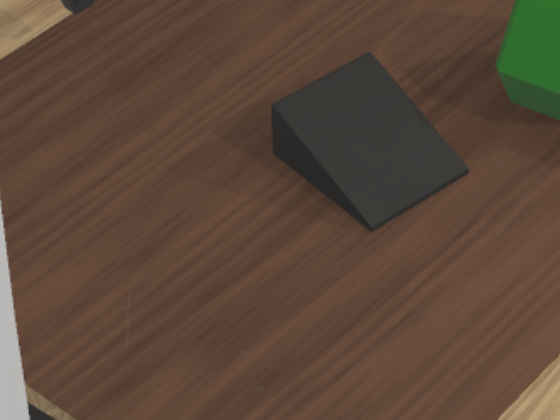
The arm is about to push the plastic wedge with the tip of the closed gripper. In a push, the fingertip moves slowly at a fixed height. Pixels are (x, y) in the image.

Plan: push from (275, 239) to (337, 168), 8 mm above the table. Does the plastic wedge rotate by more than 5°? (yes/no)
no
